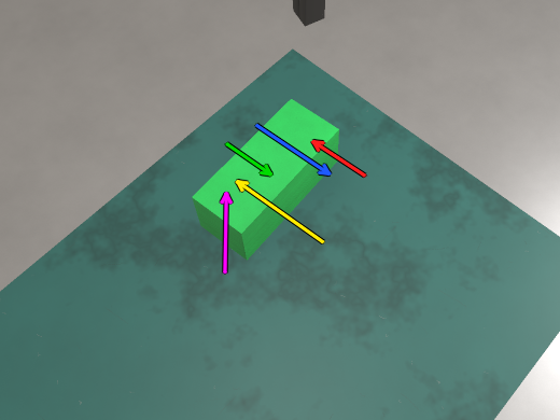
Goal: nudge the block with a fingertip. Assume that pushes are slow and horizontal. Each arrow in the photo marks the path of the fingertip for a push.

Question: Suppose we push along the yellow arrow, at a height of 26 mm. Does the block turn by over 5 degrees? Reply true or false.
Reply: true

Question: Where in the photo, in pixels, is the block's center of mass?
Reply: [269, 178]

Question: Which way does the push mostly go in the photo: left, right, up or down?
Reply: left

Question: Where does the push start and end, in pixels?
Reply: From [322, 241] to [237, 181]
